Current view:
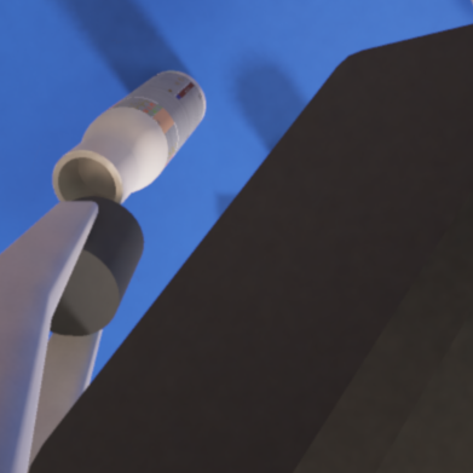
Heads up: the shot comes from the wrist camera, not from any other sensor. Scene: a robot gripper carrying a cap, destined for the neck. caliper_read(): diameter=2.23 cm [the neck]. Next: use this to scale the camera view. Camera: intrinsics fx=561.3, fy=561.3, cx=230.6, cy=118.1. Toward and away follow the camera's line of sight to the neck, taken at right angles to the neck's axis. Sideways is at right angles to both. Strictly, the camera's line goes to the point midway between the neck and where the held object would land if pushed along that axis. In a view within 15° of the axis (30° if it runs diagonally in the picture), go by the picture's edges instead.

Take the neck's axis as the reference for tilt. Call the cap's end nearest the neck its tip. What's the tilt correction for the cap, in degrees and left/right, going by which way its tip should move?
5° right
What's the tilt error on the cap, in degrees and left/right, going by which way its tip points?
5° left
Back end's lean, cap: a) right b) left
a
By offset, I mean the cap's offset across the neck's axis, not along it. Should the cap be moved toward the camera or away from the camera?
toward the camera
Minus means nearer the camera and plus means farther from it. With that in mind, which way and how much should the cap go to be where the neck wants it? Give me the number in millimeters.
-5.8 mm
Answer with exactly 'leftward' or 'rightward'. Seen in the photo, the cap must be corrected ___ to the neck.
leftward
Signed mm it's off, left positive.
-12.7 mm
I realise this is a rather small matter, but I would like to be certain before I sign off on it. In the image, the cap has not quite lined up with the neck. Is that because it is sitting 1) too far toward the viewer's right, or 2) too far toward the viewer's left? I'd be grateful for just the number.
1
